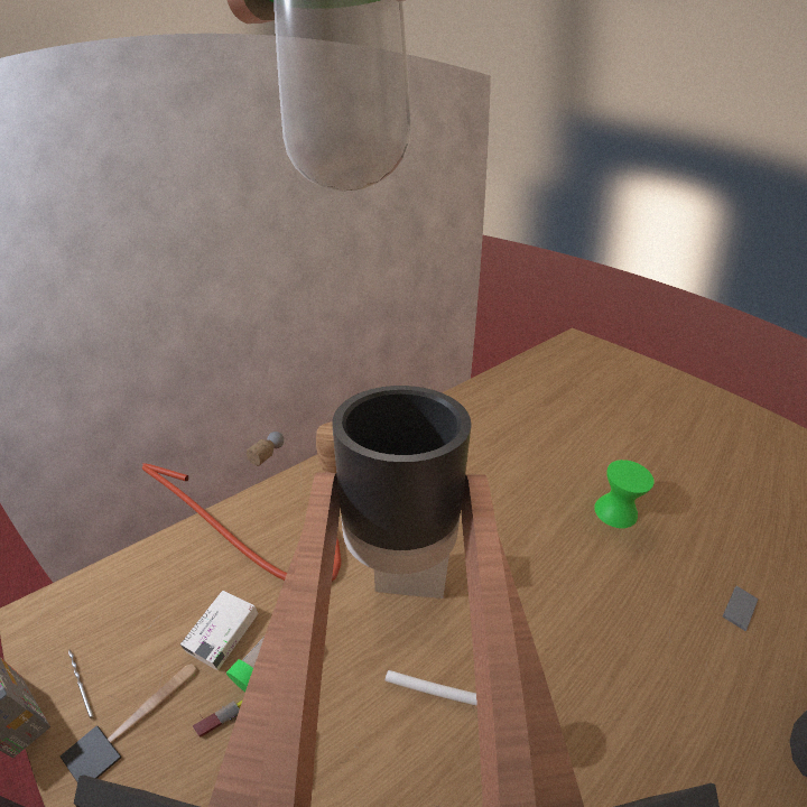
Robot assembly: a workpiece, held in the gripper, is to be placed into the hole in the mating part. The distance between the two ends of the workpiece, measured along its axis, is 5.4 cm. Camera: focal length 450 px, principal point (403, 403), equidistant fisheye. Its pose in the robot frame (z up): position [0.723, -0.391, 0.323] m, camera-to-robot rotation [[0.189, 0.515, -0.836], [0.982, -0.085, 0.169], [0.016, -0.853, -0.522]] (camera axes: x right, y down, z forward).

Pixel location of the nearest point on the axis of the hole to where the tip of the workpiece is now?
(405, 191)
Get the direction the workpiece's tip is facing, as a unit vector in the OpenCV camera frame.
[0.06, 0.87, 0.49]
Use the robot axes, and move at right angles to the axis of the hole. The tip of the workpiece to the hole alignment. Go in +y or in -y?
+y
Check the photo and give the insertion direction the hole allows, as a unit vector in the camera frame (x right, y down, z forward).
[-0.01, 0.86, 0.51]
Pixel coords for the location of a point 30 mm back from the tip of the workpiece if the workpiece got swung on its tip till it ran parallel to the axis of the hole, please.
(352, 34)
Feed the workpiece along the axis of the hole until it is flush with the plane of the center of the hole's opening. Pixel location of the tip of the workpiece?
(357, 404)
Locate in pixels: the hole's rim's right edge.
(457, 417)
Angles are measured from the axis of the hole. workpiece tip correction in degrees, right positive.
-4
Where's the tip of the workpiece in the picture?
(351, 189)
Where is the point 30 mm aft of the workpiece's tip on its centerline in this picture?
(340, 36)
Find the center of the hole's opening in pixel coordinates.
(401, 418)
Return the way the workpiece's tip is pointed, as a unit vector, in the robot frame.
[0.05, 0.07, -1.00]
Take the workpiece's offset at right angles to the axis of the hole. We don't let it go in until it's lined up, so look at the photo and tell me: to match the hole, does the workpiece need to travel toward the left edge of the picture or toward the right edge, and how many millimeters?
Toward the right edge, 9.4 mm
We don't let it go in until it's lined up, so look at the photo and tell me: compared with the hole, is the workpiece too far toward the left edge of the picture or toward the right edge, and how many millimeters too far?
Toward the left edge, 9.4 mm
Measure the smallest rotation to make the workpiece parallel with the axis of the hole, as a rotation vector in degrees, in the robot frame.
[-4, 2, 0]
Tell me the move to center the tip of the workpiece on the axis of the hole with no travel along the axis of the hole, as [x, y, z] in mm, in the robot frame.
[7.3, 8.4, 0.1]
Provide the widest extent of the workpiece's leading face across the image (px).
25 px
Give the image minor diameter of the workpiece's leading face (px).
1 px
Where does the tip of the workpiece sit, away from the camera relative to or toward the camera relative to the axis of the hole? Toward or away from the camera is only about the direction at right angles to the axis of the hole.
away
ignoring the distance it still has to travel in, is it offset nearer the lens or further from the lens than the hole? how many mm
further from the lens, 6.1 mm
